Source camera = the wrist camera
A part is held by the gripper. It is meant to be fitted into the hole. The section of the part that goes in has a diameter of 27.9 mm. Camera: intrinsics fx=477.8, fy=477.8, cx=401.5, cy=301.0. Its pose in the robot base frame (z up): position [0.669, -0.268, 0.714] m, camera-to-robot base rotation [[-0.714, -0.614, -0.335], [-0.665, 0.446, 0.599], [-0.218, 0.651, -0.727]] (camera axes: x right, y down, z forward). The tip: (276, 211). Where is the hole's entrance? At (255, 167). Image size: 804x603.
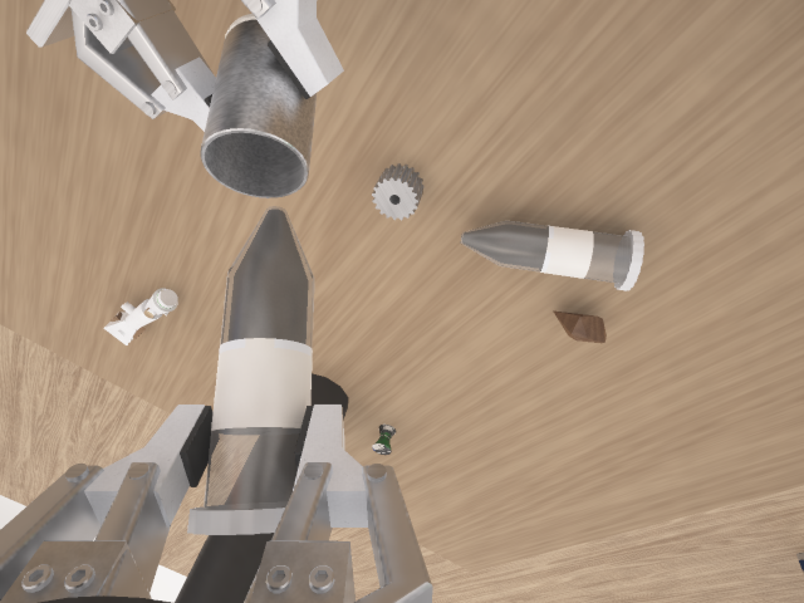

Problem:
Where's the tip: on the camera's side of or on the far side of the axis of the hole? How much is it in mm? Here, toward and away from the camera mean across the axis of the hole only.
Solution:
19.1 mm to the far side
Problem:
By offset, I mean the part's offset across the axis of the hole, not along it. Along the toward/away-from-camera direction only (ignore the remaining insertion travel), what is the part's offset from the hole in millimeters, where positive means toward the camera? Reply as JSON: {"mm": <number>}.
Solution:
{"mm": -19.1}
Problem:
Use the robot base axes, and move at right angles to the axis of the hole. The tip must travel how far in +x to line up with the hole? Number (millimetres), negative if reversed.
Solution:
12.7
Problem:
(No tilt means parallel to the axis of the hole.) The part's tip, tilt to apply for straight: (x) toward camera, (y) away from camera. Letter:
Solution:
y
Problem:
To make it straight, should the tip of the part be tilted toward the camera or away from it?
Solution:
The tip should be tilted 3.2° away from the camera.
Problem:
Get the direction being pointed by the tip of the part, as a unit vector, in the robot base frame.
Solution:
[0.49, -0.20, -0.85]
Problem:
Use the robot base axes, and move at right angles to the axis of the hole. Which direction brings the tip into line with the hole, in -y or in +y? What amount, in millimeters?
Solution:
14.1 mm -y
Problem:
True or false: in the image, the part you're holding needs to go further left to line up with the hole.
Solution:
True
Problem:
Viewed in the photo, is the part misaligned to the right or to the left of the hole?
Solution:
Right
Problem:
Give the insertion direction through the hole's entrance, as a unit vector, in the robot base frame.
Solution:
[0.43, -0.17, -0.89]
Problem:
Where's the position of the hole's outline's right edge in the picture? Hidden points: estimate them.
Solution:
(304, 177)
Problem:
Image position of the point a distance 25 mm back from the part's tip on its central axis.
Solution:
(272, 277)
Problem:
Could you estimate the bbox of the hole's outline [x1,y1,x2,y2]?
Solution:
[204, 132, 304, 196]
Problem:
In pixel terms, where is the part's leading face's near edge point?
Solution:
(277, 206)
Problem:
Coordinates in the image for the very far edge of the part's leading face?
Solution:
(275, 216)
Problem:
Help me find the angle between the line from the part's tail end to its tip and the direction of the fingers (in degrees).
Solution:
41.4
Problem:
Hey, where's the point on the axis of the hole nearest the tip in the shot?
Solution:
(255, 172)
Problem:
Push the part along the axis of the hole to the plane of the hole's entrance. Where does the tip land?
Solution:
(277, 206)
